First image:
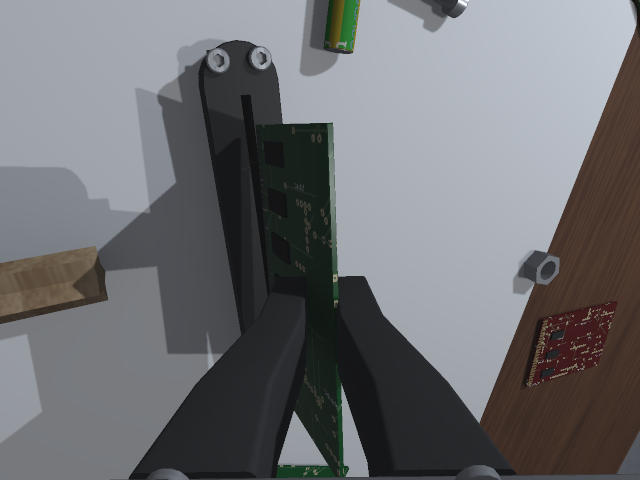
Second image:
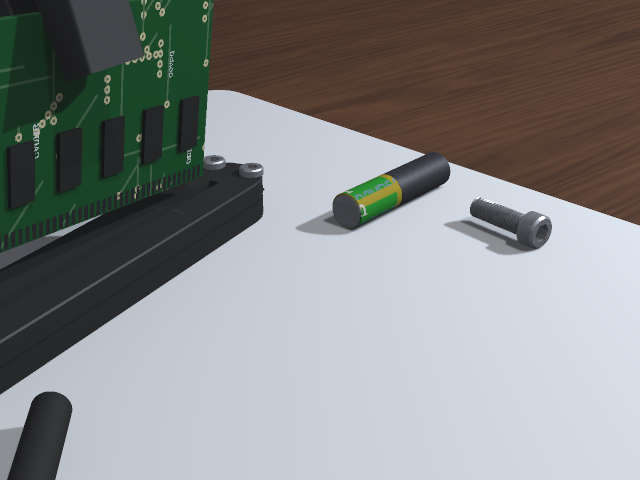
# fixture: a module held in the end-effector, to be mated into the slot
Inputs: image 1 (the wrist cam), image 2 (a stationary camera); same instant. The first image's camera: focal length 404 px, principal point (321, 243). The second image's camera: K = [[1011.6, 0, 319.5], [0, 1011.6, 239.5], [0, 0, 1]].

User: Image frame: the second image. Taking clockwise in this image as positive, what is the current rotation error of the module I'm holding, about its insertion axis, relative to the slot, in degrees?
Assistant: +3.5°
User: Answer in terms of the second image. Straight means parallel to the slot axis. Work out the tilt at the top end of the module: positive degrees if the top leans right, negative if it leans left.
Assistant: +6.1°
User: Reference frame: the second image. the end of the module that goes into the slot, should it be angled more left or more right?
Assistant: right
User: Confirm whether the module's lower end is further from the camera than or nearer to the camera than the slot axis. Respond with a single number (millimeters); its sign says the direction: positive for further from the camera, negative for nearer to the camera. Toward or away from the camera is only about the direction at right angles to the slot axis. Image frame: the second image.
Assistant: -5.0
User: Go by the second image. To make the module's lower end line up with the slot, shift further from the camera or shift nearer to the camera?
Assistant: Further
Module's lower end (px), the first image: (269, 266)
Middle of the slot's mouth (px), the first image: (264, 237)
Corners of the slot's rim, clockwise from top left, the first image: (240, 98), (250, 97), (282, 344), (274, 347)
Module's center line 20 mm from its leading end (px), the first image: (290, 286)
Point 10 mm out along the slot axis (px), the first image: (271, 246)
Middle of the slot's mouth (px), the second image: (101, 246)
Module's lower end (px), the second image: (71, 224)
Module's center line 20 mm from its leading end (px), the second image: (72, 142)
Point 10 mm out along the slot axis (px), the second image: (97, 208)
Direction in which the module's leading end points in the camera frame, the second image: [-0.10, 0.91, 0.39]
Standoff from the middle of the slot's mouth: 8.6 mm
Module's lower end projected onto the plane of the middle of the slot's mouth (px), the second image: (75, 257)
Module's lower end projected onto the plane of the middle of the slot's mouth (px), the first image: (263, 257)
